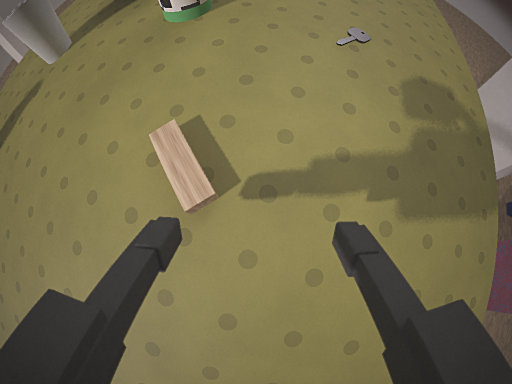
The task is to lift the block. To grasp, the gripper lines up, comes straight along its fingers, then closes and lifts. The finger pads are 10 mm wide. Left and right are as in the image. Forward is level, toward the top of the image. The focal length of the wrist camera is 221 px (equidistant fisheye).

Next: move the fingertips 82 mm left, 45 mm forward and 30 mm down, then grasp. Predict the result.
A finger hits the block on the way in.

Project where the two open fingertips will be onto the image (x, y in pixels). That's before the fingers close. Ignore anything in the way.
[99, 166] and [181, 164]

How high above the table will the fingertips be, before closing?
6 mm

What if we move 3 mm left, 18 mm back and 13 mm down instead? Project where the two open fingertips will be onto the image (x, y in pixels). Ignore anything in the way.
[183, 267] and [320, 271]

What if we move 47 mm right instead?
[288, 230] and [414, 227]
